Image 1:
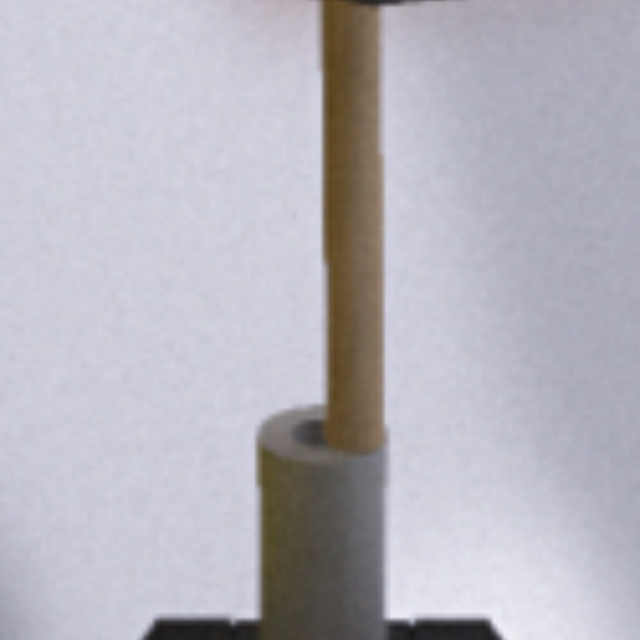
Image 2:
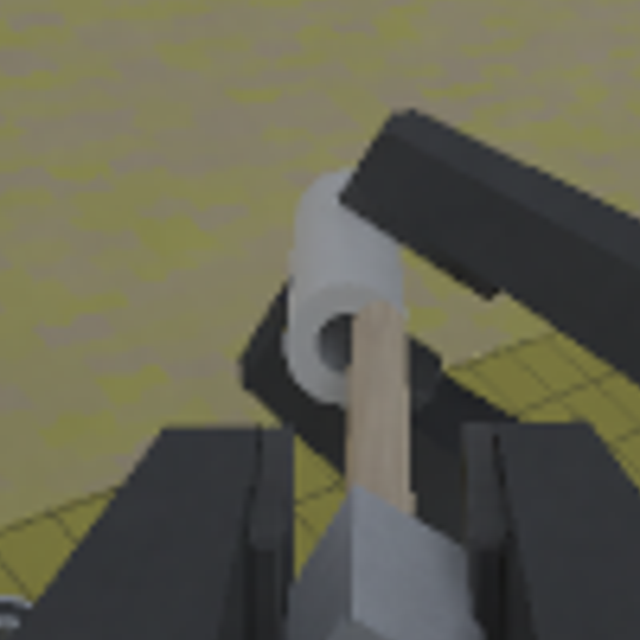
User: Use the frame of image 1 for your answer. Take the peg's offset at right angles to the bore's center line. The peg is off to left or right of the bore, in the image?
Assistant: Right
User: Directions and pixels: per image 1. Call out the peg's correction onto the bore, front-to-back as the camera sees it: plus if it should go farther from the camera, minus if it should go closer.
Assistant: +1.7 mm
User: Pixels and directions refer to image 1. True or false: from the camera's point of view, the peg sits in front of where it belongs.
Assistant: True
